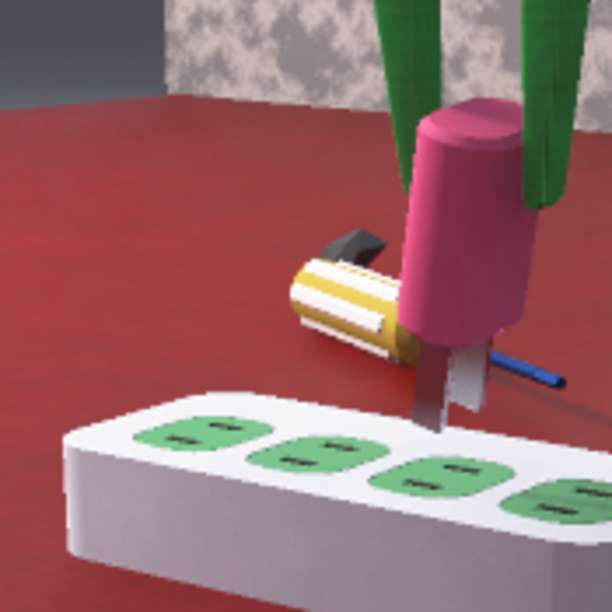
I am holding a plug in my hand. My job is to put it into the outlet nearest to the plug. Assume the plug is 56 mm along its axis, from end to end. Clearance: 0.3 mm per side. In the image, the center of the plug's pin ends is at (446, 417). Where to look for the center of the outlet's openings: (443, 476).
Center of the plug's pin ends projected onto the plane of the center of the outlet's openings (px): (446, 475)

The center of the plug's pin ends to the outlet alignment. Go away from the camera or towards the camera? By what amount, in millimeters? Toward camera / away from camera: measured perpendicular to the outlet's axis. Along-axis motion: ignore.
Hard to tell from this view: somewhere between 7.0 mm towards and 4.0 mm away. A closer look or another angle would help.

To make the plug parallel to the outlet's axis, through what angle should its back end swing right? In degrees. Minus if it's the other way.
-7

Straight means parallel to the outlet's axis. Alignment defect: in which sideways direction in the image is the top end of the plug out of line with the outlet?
Right

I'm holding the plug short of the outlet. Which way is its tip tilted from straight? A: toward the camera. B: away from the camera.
B

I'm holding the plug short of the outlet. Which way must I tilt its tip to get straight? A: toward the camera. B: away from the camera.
A

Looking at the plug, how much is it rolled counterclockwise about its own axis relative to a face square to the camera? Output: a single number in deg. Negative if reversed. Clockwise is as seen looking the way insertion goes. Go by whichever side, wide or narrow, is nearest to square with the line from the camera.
-30
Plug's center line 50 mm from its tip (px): (482, 149)
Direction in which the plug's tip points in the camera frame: [-0.13, 0.86, 0.49]
